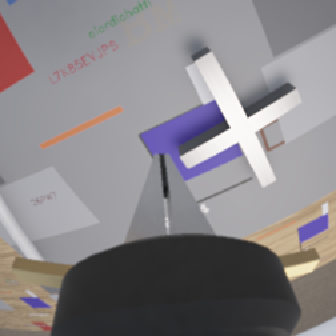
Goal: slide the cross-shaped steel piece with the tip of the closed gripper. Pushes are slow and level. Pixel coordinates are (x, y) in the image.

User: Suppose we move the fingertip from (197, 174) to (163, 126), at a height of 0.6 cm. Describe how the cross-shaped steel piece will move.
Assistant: It slides, and turns clockwise by about 30° (seen from above).
